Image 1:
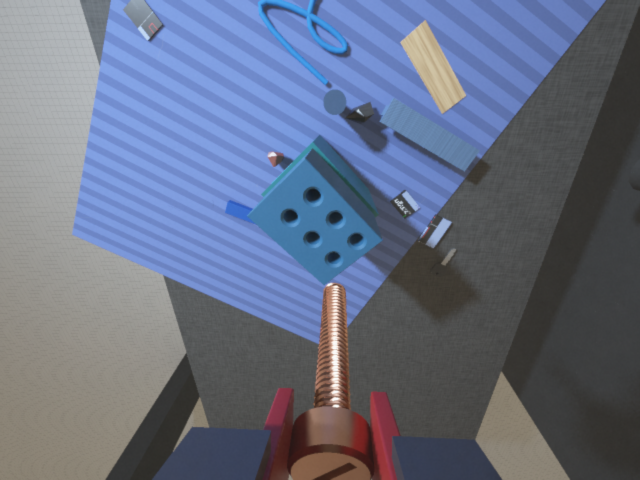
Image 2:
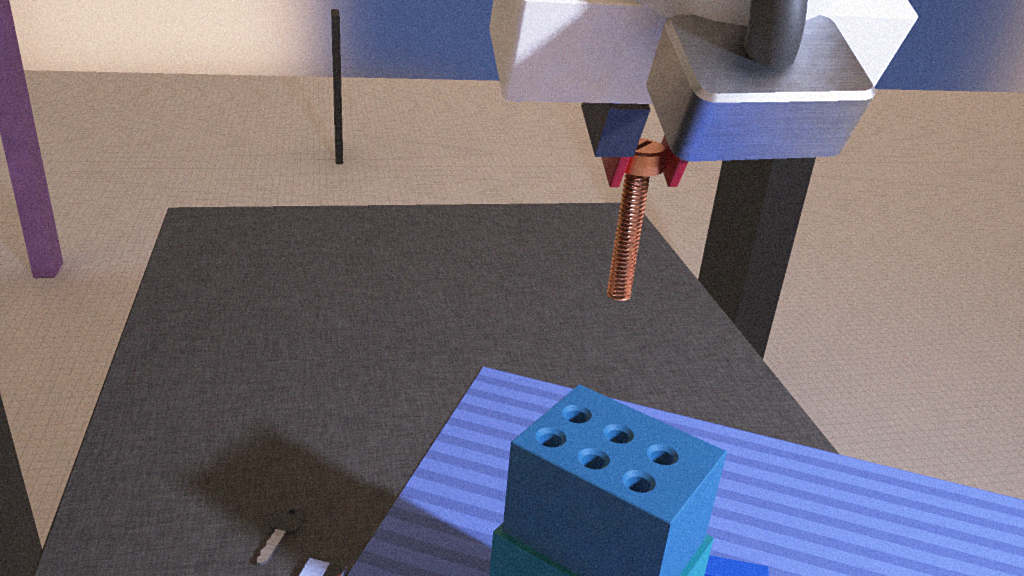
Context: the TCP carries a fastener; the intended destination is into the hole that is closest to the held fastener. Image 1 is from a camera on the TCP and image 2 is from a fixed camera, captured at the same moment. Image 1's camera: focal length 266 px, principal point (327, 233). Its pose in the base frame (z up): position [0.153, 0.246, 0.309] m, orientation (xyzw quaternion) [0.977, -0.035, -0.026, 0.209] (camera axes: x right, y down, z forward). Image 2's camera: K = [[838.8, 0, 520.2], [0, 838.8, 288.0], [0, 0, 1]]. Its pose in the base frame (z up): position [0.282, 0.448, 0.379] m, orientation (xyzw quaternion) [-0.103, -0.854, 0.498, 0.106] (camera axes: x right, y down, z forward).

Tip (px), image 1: (334, 291)
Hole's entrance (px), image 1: (335, 219)
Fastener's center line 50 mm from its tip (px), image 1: (331, 407)
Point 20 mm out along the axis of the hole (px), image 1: (335, 230)
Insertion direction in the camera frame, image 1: [0.04, -0.41, 0.91]
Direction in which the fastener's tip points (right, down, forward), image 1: [0.04, -0.41, 0.91]
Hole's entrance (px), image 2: (593, 458)
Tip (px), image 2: (618, 295)
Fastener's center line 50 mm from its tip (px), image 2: (636, 181)
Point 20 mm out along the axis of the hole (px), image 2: (599, 423)
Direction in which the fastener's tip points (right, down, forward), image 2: [-0.08, 0.87, 0.48]
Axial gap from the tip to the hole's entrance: 86 mm
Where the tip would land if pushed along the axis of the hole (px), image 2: (593, 458)
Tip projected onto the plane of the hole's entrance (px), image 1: (336, 219)
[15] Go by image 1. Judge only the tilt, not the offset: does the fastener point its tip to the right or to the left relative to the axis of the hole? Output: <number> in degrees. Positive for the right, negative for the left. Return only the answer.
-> 0
